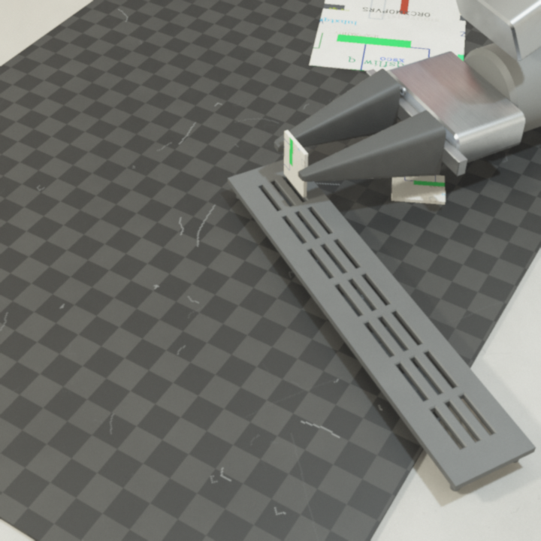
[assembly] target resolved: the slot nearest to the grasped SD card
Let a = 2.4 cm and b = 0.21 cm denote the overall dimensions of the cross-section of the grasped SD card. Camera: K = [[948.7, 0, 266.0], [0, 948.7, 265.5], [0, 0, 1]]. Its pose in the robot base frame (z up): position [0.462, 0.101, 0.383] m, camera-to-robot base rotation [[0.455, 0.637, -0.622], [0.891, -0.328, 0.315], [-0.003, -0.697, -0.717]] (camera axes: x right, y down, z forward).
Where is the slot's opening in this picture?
(295, 188)
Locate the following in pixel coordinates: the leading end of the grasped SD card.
(295, 185)
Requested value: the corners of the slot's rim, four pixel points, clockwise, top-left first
(283, 177), (287, 175), (307, 200), (302, 201)
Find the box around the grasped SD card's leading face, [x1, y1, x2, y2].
[283, 172, 306, 197]
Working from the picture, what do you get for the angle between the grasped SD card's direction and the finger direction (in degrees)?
90
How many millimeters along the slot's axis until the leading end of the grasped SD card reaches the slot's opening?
2.8 mm
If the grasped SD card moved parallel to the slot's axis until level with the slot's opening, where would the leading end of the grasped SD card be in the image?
(294, 188)
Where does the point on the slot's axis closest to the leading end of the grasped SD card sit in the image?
(295, 184)
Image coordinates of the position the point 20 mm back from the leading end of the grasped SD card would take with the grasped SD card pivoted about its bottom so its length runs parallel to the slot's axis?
(295, 158)
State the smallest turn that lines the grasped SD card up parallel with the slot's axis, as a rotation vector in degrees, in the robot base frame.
[0, 0, 0]
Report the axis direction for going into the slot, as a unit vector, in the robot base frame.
[0.00, 0.00, -1.00]
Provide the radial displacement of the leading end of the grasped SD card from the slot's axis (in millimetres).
0.2
